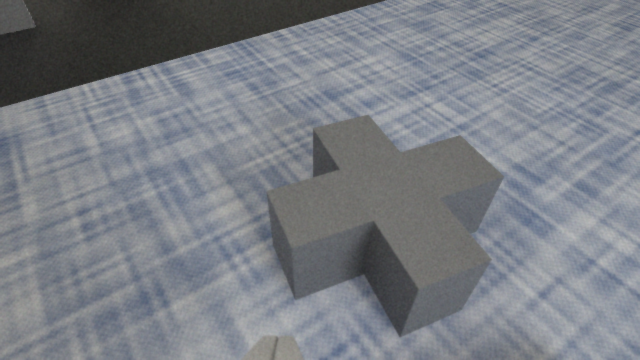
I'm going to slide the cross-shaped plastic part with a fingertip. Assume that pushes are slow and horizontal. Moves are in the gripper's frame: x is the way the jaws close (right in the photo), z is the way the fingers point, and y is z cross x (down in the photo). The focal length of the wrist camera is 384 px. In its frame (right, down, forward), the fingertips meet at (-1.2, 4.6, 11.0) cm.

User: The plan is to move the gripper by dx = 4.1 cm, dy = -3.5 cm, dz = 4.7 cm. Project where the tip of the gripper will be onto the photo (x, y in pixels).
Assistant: (393, 191)

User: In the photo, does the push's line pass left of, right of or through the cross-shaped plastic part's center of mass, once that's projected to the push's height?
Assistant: Through it

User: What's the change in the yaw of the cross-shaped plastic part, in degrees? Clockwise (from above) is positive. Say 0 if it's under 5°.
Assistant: 0
